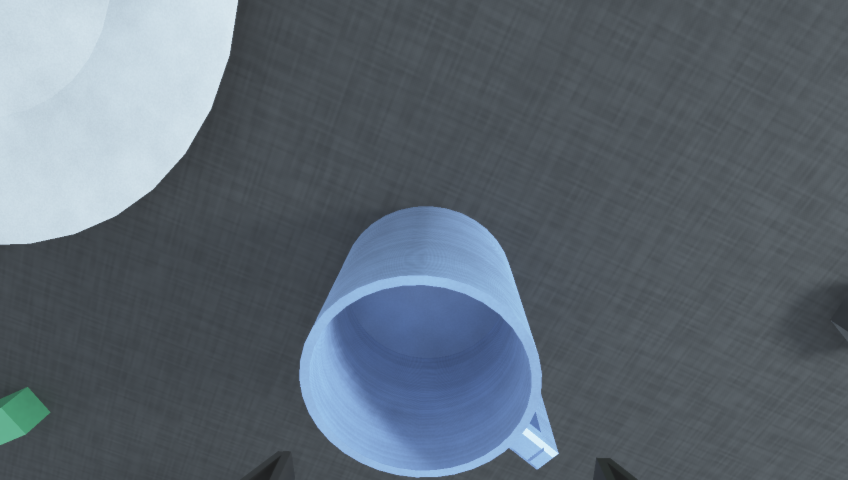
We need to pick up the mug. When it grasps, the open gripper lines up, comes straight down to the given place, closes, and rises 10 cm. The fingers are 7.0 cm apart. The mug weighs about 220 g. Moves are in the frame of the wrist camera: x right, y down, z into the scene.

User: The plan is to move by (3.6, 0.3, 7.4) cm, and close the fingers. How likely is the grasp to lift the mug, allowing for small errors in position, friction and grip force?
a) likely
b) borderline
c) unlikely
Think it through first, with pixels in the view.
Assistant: Open fingertips: (436, 383) and (618, 386)
Their height above the table: 6.4 cm
Way in: clear.
The fingers overlap it by 1.5 cm from their tips.
Width at the pads: 0.6 cm
Once gripped, the pads press on it head-on.
Weight: about 220 g
Center of mass: (433, 327), 3.6 cm horizontally from the middle of where it's gripped
The pads can hold that.
Answer: a

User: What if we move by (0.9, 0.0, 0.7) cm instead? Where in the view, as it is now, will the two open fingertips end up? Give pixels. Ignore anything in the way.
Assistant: (337, 451) and (620, 457)

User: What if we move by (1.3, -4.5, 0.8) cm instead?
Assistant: (353, 269) and (635, 271)

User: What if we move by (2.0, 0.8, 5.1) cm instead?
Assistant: (393, 418) and (600, 422)

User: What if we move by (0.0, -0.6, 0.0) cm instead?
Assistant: (293, 440) and (594, 446)
